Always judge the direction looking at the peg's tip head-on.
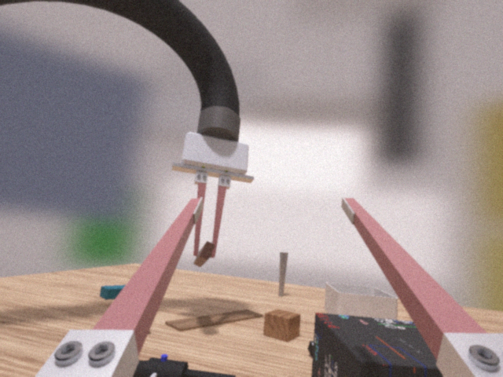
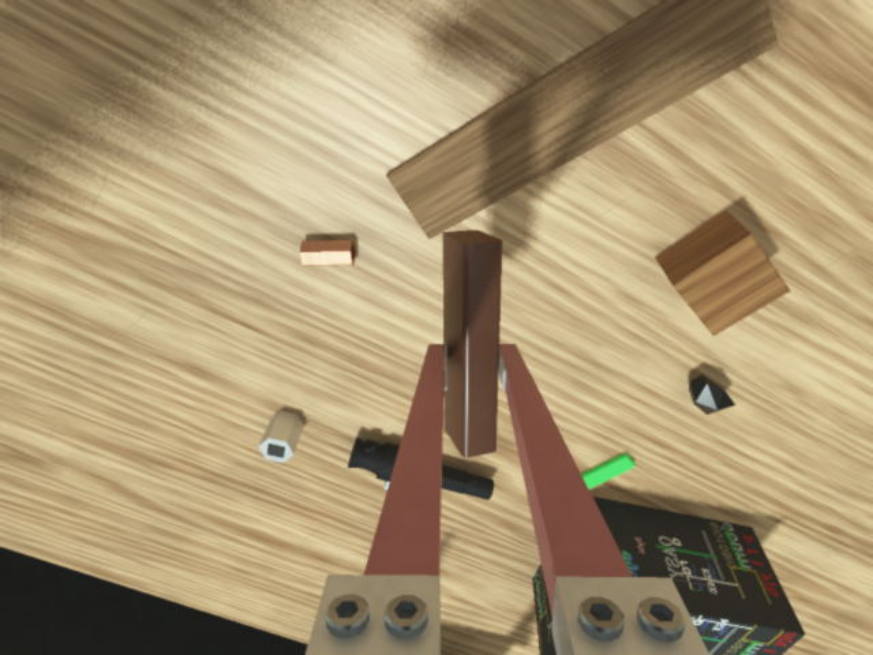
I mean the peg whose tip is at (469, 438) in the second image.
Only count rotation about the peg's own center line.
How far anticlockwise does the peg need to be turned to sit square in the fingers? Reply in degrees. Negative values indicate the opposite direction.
+19.2
